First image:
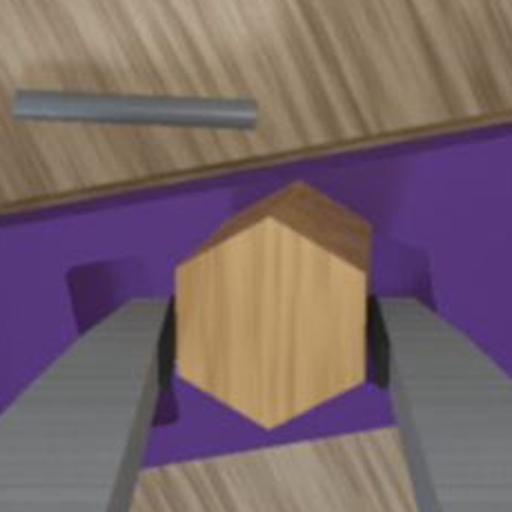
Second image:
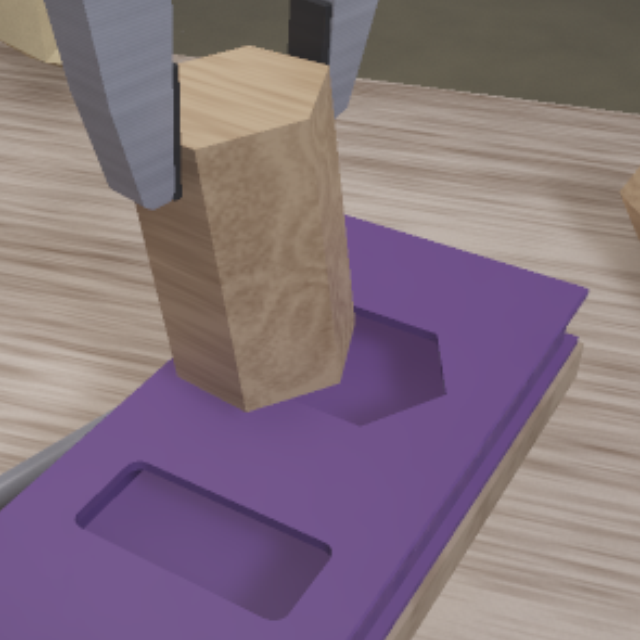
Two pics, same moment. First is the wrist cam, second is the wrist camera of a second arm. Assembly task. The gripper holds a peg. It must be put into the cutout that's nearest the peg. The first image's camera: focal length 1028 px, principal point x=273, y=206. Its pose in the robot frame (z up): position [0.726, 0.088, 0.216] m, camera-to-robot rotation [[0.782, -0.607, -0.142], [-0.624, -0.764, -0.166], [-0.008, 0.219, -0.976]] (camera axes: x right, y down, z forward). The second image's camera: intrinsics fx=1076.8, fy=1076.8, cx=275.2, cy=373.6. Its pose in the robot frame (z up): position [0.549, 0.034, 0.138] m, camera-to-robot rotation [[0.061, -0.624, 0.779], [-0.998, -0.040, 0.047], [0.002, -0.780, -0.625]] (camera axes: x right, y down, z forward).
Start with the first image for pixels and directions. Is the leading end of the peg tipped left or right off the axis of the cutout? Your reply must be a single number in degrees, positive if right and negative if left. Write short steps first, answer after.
Leading end at x=298, y=262
30 mm back along its center line: x=281, y=298
If it were straight, that would be at x=300, y=312
The difference has a component of 16.8 px left
At about 6.13 px/mm, that's 16.8 / 6.13 = 2.7 mm
Its rear end leans asin(2.7 / 30) = 5° that way, so its leading end points right
Answer: 5
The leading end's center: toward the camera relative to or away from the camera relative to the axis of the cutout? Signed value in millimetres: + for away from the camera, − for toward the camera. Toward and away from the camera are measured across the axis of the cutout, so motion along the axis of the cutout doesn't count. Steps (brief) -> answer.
The first image: leading end at x=298, y=262, cutout at x=359, y=304
The second image: leading end at x=267, y=348, cutout at x=356, y=361
Let g be the gap along the axis, d the offset away from the first image's camera, and s the offset to the right in the first image
s ≈ -10.5 mm
In the first image it looks -10.4 mm out along the axis: 0.32 g + 0.94 d + 0.08 s = -10.4
In the second image it looks 1.3 mm out along the axis: 0.79 g - 0.28 d + 0.54 s = 1.3
Solving: g = 4.7 mm, d = -11.8 mm
Answer: -11.8
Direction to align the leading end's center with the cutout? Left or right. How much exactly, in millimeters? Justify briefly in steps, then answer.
Leading end at x=298, y=262, cutout at x=359, y=304
Gap along the axis ≈ 4.6 mm
Pushed straight in, it lands at x=297, y=256
Its miss has a component of 53.4 px left
Scale that way ≈ 5.08 px/mm
Offset = 53.4 / 5.08 = 10.5 mm
Answer: right, 10.5 mm
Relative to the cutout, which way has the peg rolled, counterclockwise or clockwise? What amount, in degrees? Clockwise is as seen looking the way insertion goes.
clockwise, 11 deg
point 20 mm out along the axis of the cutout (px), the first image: x=367, y=339
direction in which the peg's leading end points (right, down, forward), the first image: [0.11, -0.14, 0.98]
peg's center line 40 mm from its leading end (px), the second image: x=231, y=138
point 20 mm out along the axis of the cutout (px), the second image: x=362, y=265
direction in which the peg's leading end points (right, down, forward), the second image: [0.13, 0.76, 0.64]
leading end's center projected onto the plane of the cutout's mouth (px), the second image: x=267, y=370
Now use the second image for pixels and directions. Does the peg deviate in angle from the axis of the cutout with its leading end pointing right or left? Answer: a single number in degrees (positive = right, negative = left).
7
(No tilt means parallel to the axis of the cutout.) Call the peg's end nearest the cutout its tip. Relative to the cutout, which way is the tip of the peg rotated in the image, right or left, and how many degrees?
Right, 7 degrees
